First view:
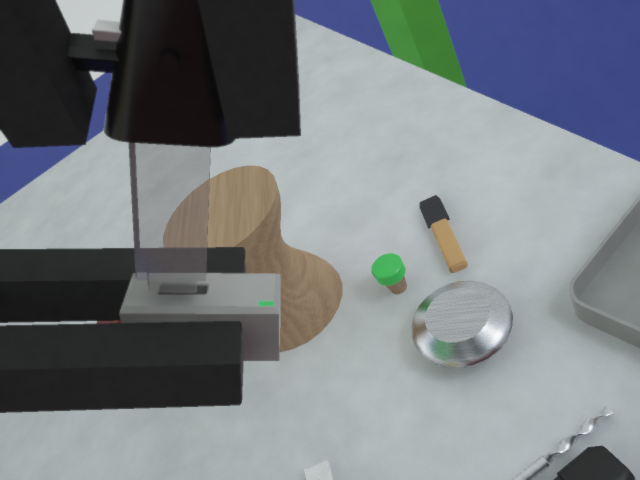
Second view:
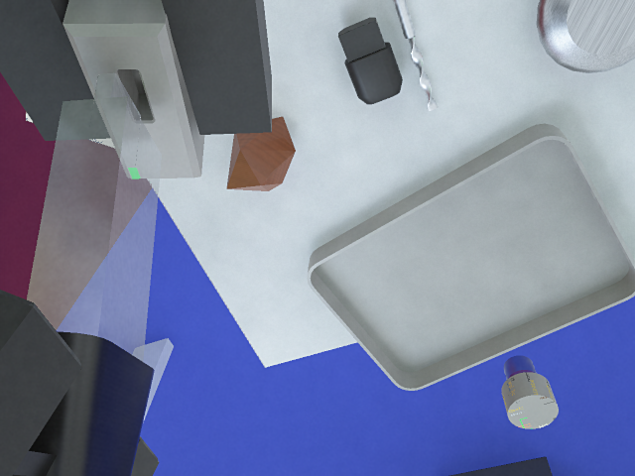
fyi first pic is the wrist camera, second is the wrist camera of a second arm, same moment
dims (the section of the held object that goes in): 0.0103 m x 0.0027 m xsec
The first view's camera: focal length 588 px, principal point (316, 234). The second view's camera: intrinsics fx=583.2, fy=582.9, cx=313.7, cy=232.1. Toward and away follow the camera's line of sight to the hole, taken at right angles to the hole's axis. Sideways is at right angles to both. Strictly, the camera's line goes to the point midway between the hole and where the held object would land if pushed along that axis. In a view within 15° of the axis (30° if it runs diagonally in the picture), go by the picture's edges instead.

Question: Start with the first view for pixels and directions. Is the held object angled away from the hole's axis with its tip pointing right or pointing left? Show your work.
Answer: Tip at (172, 288)
50 mm back along its center line: (171, 66)
If it were straight, that would be at (140, 64)
The difference has a component of 30.7 px right
At about 6.11 px/mm, that's 30.7 / 6.11 = 5.0 mm
Its back end leans asin(5.0 / 50) = 6° that way, so its tip points left
So: Left
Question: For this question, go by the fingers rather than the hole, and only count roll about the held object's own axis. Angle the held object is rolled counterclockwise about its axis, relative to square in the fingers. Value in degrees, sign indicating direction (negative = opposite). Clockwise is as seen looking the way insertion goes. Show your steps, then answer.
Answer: Across its tip, its midline runs from (149, 288) to (195, 289)
Square in the fingers, that would run from (149, 286) to (195, 290)
So it's rolled about 6° counterclockwise
So: 6
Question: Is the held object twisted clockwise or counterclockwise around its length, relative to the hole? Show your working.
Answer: Across its tip, its midline runs from (149, 288) to (195, 289)
Matched to the hole, that would run from (149, 286) to (195, 290)
So it's rolled about 6° counterclockwise
So: Counterclockwise
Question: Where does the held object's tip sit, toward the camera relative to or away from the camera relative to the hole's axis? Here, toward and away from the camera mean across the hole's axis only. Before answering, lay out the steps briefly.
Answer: The first view: tip at (172, 288), hole at (182, 288)
The second view: tip at (120, 96), hole at (135, 97)
Let g be the gap along the axis, d the offset away from the first view's camera, and s the offset to the right in the first view
s ≈ -2.2 mm
In the first view it looks 0.3 mm out along the axis: 0.76 g + 0.65 d + 0.01 s = 0.3
In the second view it looks 0.2 mm out along the axis: 0.74 g - 0.37 d + 0.56 s = 0.2
Solving: g = 1.4 mm, d = -1.1 mm
So: Toward
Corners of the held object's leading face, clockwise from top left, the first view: (150, 284), (195, 285), (195, 293), (149, 292)
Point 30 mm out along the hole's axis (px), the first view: (167, 170)
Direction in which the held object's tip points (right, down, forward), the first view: [-0.14, 0.80, 0.58]
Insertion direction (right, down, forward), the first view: [-0.03, 0.81, 0.59]
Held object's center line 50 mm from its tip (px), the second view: (71, 466)
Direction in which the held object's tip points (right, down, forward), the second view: [-0.03, -0.91, 0.42]
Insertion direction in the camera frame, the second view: [-0.03, -0.86, 0.51]
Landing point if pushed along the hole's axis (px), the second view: (121, 89)
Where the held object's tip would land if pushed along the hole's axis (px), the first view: (173, 293)
